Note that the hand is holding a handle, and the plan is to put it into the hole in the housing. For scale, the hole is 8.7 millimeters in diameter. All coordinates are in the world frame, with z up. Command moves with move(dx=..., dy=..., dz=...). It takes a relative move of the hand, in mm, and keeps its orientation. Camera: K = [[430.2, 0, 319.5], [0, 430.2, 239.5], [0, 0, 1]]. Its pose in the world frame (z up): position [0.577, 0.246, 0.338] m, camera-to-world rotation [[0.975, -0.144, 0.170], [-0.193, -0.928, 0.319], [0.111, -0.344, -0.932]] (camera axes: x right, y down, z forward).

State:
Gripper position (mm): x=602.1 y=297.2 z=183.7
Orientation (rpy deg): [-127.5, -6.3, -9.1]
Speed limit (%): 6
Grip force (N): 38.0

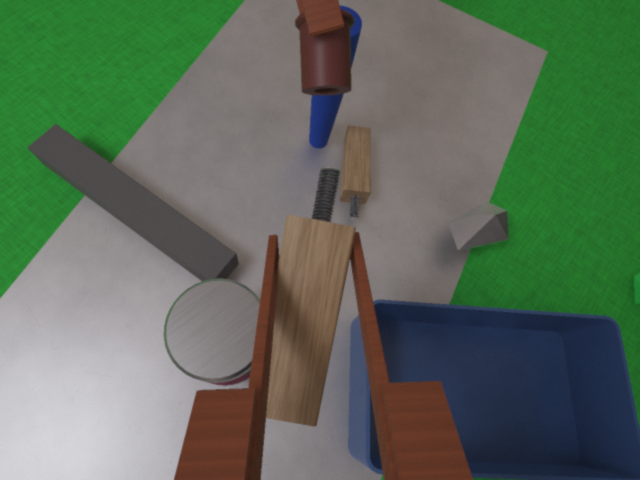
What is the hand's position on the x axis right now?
602.1 mm
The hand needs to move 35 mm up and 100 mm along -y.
move(dx=0.0, dy=-100.0, dz=35.0)
